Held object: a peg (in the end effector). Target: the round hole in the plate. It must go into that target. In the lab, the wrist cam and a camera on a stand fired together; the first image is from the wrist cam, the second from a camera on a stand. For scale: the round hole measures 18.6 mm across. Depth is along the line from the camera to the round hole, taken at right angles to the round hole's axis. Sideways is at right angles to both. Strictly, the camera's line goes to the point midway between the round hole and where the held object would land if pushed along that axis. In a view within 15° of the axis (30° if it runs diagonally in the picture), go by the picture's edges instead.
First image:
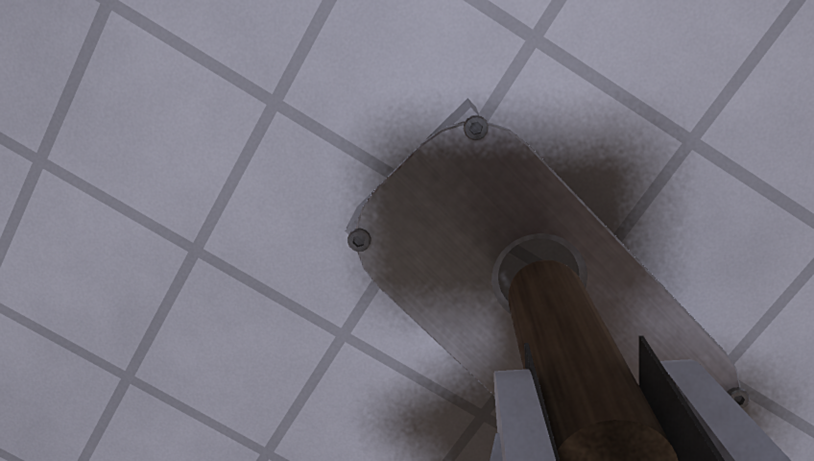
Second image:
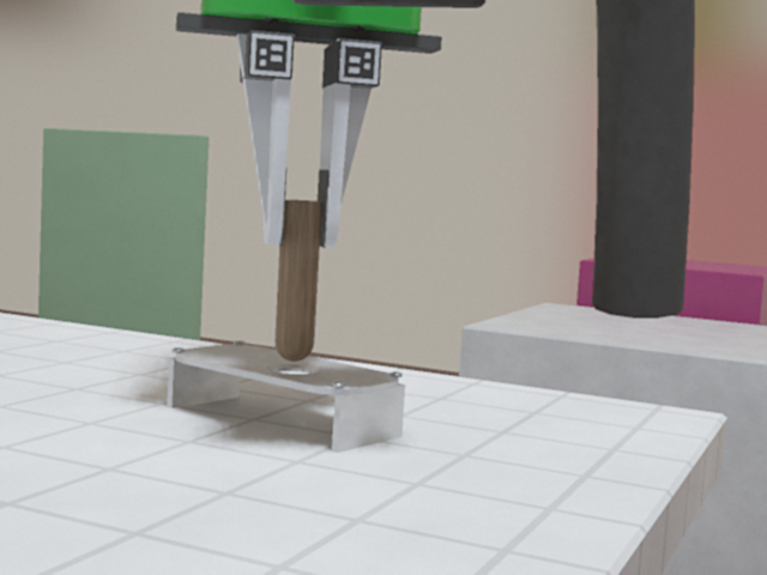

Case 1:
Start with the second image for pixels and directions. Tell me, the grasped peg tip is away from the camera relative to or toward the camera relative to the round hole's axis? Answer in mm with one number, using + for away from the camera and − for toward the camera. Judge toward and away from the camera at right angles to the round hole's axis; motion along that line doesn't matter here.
0
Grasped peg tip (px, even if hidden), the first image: (541, 283)
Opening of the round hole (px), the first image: (539, 278)
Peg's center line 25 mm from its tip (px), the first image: (560, 333)
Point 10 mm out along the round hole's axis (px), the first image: (545, 295)
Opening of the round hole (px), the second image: (293, 368)
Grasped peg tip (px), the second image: (293, 360)
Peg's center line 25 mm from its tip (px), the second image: (296, 300)
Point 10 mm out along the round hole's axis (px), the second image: (294, 344)
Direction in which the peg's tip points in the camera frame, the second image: [-0.06, 0.99, 0.10]
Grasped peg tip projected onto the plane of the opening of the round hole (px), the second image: (293, 368)
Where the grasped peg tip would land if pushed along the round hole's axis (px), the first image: (539, 278)
